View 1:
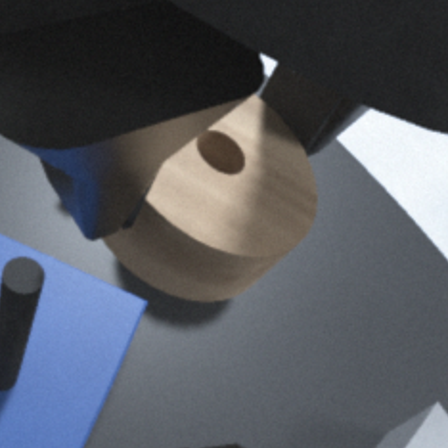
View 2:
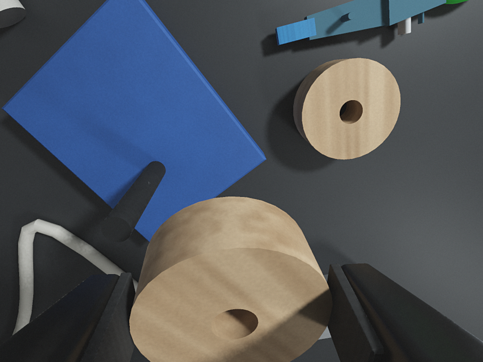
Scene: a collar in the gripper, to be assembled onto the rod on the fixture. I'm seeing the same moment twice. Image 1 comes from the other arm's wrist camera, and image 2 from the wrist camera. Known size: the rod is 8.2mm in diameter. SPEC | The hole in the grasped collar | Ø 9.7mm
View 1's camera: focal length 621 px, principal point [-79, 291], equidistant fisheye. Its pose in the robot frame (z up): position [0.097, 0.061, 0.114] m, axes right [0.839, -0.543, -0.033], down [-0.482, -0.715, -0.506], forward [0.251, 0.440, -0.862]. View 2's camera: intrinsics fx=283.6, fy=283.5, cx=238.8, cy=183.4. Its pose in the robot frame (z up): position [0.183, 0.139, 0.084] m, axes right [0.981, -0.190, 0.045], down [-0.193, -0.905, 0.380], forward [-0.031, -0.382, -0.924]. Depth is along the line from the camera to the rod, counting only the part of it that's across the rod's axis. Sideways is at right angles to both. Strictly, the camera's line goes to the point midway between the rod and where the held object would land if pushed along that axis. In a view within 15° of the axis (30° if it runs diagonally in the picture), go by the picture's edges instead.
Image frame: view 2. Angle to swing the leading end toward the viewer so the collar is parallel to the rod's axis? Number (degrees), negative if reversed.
-5

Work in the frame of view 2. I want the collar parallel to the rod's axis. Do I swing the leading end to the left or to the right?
right

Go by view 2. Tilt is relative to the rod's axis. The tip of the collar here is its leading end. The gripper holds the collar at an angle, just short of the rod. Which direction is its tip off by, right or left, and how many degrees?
Left, 6 degrees
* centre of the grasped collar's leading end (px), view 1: [182, 205]
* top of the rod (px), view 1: [23, 274]
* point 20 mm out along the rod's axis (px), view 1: [36, 209]
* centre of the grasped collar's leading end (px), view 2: [228, 264]
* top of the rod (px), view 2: [116, 229]
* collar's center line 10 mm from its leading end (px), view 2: [231, 297]
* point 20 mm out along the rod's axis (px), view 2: [83, 278]
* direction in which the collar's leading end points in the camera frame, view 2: [-0.11, -0.48, 0.87]
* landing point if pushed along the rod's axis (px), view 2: [227, 238]
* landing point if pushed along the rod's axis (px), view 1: [165, 239]

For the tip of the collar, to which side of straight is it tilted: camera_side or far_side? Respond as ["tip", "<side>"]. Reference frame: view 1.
["tip", "far_side"]

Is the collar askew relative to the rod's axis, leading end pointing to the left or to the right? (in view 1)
left

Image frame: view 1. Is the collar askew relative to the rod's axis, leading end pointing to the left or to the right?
left
